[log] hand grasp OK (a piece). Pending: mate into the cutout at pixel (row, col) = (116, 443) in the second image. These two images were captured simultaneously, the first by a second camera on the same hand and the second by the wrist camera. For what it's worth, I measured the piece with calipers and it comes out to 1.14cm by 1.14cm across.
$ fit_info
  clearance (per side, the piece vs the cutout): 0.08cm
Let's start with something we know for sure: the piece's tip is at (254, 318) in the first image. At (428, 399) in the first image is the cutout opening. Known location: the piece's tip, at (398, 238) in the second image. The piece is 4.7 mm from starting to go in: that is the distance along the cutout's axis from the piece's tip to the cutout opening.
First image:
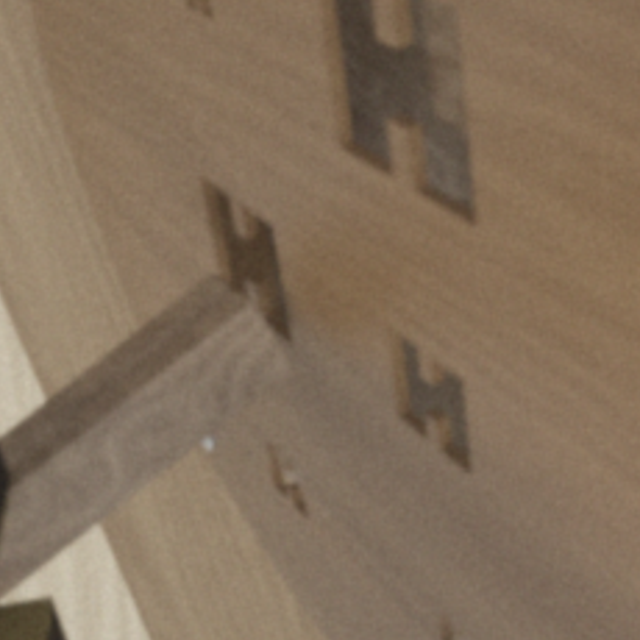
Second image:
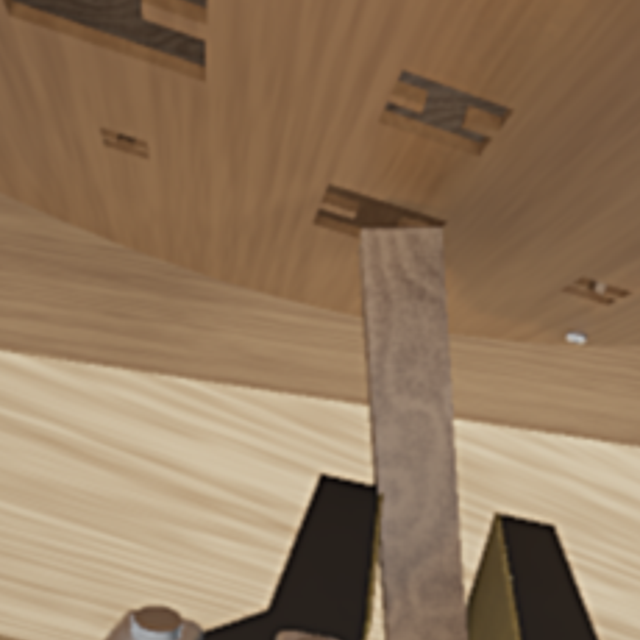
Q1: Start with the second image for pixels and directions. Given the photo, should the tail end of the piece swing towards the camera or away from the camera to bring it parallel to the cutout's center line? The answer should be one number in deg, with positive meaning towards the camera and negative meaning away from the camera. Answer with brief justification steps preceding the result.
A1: If it were straight, the piece would be seen about 70° from end-on
It's seen about 74° from end-on
Its tail end leans 74 - 70 = 4° away from the camera, so its tip points towards the camera
=> 4
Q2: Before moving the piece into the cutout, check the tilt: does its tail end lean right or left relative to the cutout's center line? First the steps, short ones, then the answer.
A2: Tip at (398, 238)
50 mm back along its center line: (420, 576)
If it were straight, that would be at (325, 570)
The difference has a component of 94.3 px right
At about 6.76 px/mm, that's 94.3 / 6.76 = 13.9 mm
Its tail end leans asin(13.9 / 50) = 16° that way, so its tip points left
=> Right
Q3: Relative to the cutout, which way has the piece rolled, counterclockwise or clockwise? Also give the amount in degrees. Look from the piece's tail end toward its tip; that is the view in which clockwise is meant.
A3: Counterclockwise, 8 degrees
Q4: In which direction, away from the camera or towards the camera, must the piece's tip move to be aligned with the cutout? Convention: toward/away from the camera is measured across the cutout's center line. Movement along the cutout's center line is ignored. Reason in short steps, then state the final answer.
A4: The second image: tip at (398, 238), cutout at (443, 116)
The first image: tip at (254, 318), cutout at (428, 399)
Let g be the gap along the axis, d the offset away from the second image's camera, and s the offset to the right in the second image
s ≈ -2.3 mm
In the second image it looks 17.2 mm out along the axis: 0.89 g + 0.45 d + 0.01 s = 17.2
In the first image it looks -18.3 mm across the axis (down is positive): -0.57 d + 0.82 s = -18.3
Solving: g = 4.8 mm, d = 28.8 mm
=> Towards
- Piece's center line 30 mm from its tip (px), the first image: (64, 466)
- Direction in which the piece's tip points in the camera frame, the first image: [0.79, -0.61, 0.07]
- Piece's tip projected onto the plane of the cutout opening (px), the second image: (404, 207)
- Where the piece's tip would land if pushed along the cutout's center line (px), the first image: (286, 303)
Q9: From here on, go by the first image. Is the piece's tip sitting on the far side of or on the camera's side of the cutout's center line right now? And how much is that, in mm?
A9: Far side, 23.6 mm
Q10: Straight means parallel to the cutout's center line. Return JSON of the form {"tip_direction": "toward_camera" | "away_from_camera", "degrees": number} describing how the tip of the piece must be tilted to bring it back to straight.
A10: {"tip_direction": "away_from_camera", "degrees": 12}
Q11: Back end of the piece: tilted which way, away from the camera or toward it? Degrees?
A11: Away from the camera, 12°
